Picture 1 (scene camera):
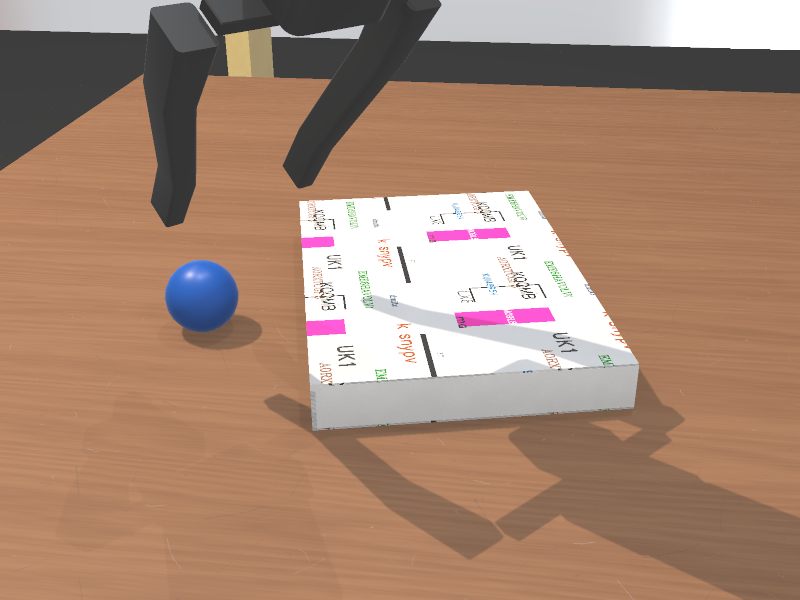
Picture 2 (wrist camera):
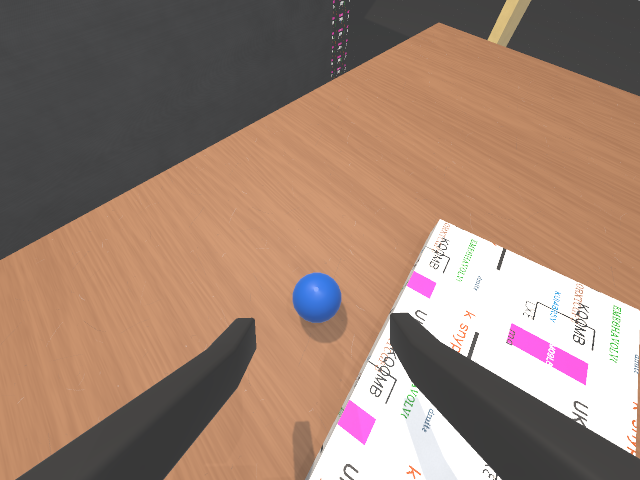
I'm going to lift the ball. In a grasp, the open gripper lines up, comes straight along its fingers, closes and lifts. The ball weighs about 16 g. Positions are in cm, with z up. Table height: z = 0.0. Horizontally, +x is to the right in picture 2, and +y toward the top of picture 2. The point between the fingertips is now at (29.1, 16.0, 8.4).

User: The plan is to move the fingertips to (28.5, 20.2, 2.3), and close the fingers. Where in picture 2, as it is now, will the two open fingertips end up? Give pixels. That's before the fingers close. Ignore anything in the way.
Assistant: (274, 288) and (356, 286)

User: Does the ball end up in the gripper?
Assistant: Yes
